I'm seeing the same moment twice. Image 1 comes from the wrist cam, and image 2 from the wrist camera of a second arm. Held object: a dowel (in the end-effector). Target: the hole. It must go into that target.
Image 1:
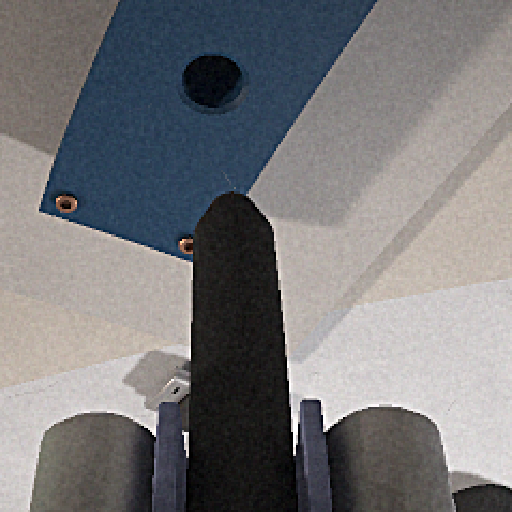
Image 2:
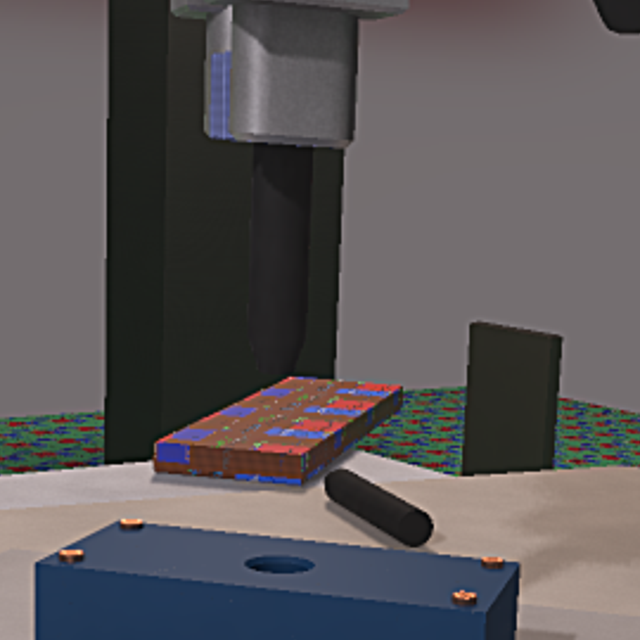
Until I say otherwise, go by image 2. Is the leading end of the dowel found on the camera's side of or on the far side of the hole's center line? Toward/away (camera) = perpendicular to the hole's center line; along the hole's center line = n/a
Camera's side
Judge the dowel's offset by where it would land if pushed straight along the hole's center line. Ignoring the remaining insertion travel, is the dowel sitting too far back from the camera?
No.
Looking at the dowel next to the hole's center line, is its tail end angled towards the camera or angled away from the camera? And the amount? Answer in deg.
0°
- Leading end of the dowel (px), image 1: [232, 210]
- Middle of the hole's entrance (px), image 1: [212, 83]
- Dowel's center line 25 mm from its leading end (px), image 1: [237, 323]
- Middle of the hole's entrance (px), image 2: [279, 564]
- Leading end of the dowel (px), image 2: [275, 372]
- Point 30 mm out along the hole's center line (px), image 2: [284, 425]
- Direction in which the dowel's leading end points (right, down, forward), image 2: [-0.07, 0.97, 0.22]
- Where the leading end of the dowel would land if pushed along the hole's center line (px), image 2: [269, 567]
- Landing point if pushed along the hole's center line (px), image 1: [225, 94]
